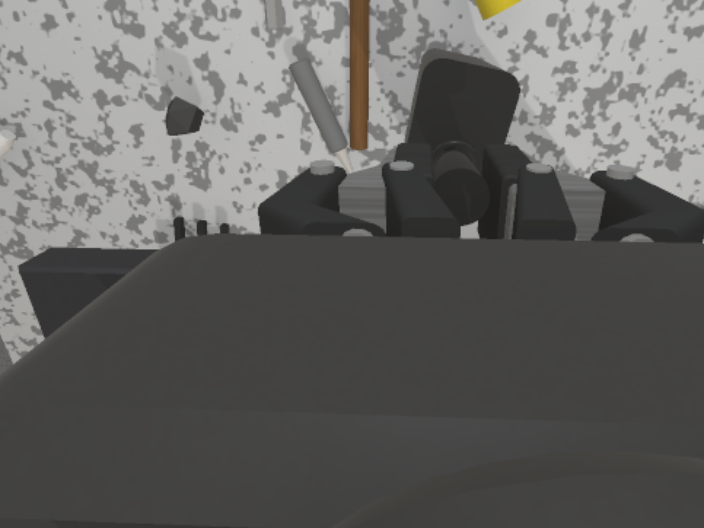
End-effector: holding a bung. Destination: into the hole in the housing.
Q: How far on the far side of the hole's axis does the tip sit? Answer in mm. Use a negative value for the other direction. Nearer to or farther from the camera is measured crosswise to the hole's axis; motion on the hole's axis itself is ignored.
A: 0
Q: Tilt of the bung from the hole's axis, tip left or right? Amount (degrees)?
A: 0 degrees
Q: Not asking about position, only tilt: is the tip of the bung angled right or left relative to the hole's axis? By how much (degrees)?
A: 0 degrees
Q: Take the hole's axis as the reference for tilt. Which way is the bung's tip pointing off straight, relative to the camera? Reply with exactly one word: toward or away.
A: away
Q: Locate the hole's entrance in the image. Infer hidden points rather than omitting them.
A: (454, 166)
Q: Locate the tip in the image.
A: (453, 167)
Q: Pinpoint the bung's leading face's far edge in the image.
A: (457, 183)
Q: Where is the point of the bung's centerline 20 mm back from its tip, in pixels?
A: (456, 179)
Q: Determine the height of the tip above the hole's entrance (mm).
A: 1
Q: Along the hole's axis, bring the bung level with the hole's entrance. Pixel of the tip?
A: (453, 166)
